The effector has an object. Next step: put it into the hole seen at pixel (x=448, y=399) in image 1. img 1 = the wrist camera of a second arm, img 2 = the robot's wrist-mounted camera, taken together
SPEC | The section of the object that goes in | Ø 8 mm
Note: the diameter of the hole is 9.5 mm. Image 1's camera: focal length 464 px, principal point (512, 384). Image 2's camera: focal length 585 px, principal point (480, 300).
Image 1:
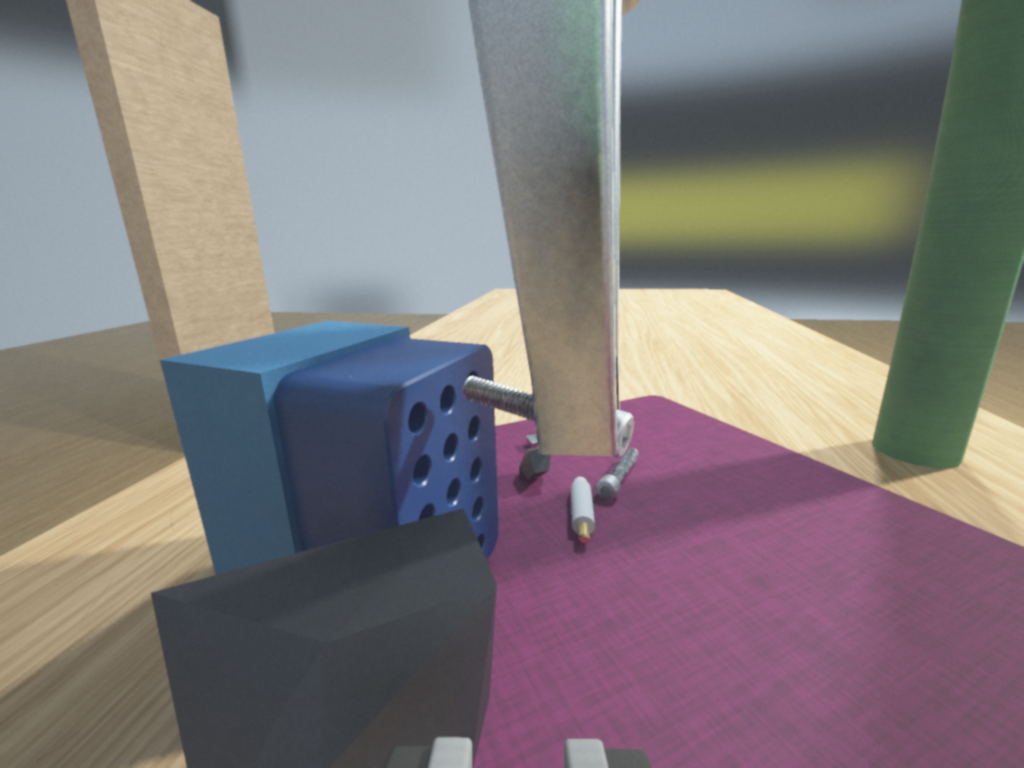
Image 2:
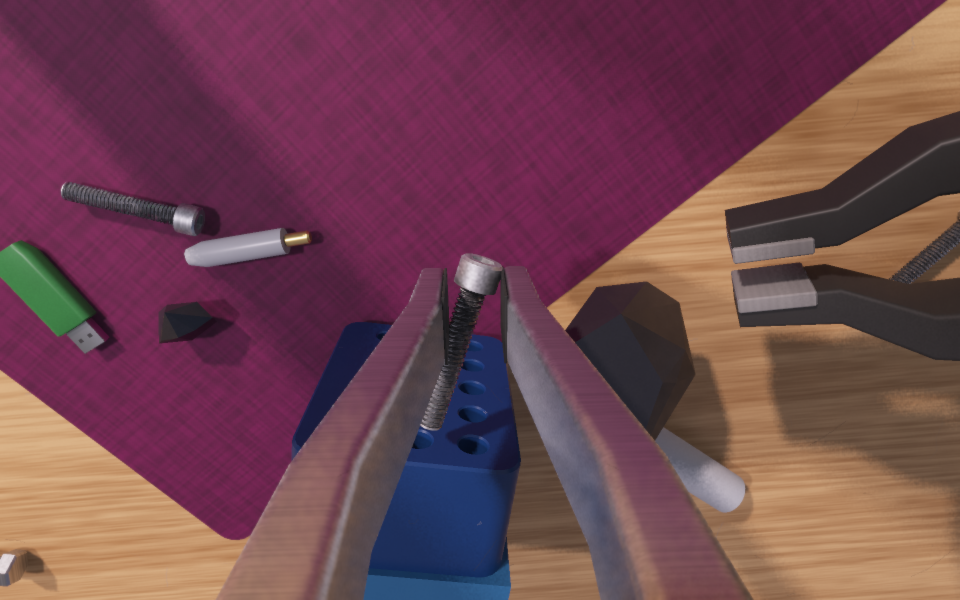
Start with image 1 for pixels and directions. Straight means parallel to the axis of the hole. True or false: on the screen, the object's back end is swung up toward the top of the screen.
False
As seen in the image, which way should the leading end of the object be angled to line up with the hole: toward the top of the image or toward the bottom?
bottom
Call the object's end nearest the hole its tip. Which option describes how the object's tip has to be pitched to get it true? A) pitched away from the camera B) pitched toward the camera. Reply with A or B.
B
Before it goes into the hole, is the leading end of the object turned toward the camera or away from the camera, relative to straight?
away
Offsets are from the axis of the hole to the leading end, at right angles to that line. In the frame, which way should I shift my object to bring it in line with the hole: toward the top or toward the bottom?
bottom
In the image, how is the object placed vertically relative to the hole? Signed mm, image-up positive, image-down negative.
+4.9 mm
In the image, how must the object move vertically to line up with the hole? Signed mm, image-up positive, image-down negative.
-4.9 mm
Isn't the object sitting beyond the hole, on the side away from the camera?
No
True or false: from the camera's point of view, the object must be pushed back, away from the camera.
True
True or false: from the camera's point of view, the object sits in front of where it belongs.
True
